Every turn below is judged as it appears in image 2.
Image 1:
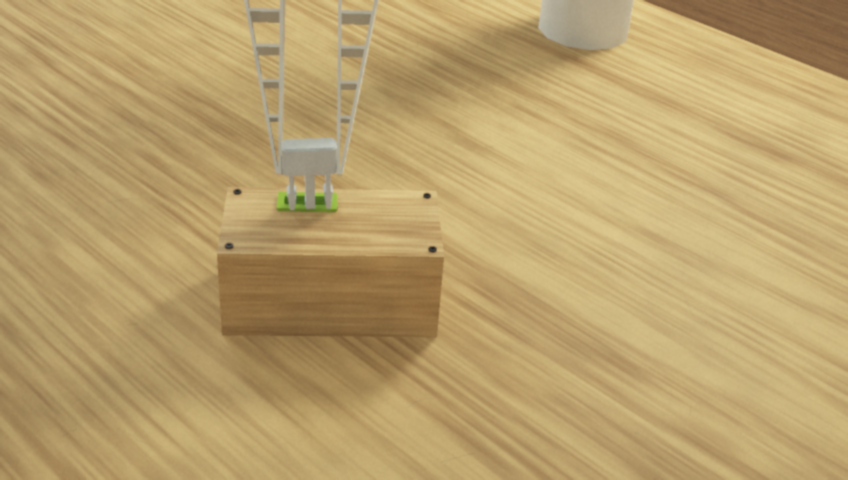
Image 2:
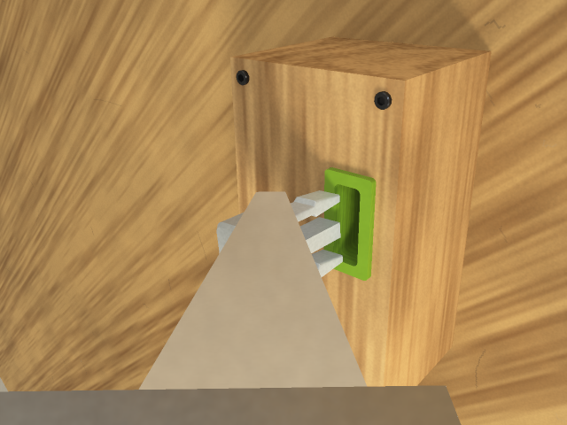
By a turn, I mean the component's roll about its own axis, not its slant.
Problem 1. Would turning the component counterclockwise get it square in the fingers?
no
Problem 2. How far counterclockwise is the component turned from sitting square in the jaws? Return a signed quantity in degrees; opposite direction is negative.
5.4
